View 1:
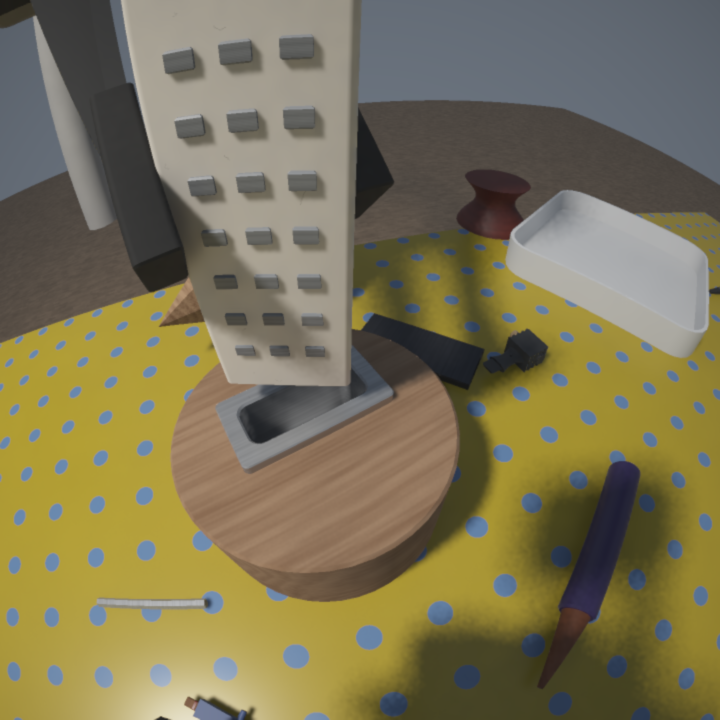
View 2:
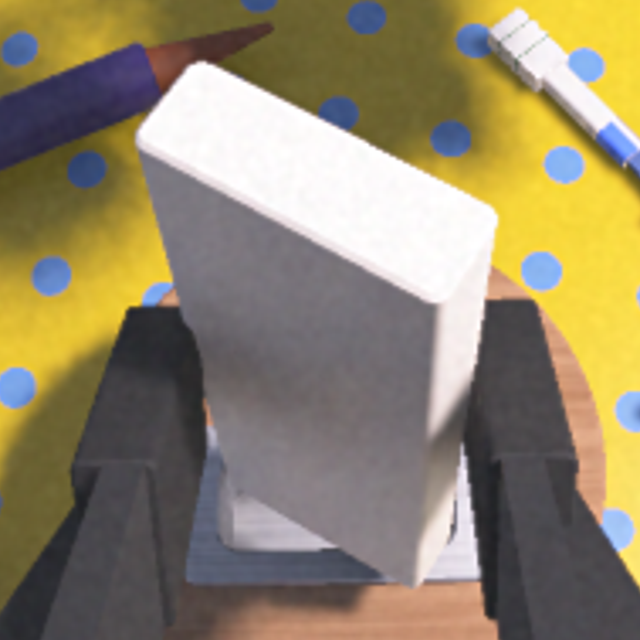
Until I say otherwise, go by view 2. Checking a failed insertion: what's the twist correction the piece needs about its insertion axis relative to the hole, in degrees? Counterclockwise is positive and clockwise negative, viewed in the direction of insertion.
32°
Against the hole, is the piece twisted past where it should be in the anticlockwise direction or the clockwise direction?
clockwise
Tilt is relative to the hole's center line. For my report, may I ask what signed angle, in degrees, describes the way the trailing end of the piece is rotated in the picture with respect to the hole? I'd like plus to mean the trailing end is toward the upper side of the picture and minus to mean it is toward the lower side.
+8°
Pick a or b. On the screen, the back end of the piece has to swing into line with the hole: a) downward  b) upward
a
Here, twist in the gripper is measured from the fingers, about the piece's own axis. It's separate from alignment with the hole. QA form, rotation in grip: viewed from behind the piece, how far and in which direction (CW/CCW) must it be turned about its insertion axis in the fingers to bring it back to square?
32° CCW
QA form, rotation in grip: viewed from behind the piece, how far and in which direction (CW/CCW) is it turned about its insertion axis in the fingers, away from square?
32° CW
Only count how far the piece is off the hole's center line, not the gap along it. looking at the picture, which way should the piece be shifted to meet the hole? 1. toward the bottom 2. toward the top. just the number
2
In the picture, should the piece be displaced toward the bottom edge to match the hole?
No
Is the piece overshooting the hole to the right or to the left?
right
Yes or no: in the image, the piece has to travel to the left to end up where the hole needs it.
Yes
